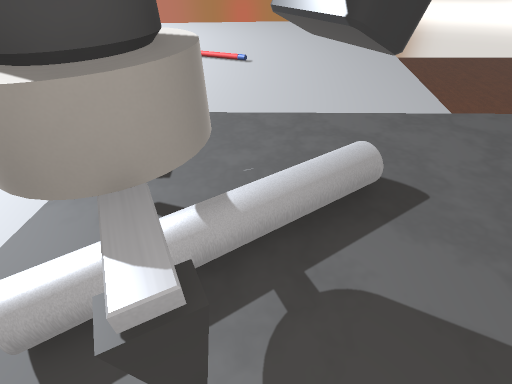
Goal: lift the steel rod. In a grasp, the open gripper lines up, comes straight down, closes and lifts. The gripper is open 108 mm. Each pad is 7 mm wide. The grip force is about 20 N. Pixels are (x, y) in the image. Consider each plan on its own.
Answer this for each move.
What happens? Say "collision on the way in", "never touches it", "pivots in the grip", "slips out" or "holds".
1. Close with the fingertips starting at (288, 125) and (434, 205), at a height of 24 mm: slips out
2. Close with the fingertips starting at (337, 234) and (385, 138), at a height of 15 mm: slips out
